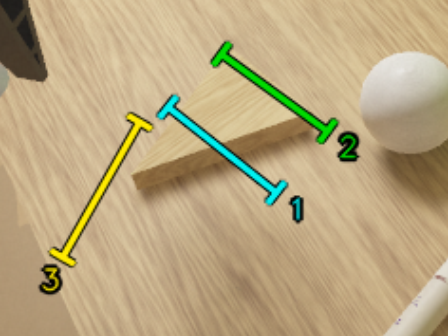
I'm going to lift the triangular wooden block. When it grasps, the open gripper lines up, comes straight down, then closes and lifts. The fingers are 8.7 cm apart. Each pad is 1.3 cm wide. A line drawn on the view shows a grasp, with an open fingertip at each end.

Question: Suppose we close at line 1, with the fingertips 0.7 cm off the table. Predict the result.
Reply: It's held firmly, and lifts cleanly.
